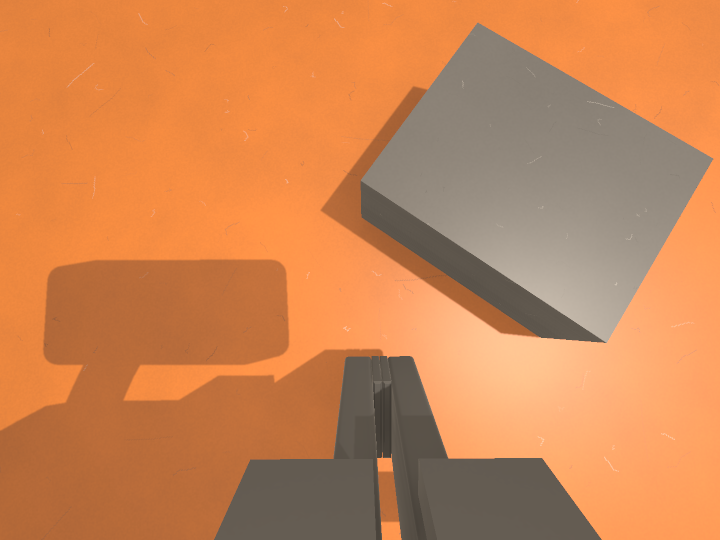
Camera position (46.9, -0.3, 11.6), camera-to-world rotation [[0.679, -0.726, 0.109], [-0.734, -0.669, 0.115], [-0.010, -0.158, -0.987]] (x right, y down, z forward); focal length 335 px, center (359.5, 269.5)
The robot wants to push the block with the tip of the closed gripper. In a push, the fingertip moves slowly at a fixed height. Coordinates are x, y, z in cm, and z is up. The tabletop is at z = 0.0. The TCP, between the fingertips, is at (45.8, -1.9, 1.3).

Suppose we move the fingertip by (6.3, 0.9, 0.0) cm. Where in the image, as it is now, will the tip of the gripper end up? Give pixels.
(492, 214)

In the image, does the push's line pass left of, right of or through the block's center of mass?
Through it

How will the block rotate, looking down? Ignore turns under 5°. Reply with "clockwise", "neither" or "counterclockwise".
neither

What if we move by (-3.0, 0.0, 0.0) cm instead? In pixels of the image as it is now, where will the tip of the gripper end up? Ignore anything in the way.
(307, 470)

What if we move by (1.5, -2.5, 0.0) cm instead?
(477, 412)

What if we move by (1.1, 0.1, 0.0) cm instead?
(400, 357)

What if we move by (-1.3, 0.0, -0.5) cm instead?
(350, 417)

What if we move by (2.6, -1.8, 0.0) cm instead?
(484, 365)
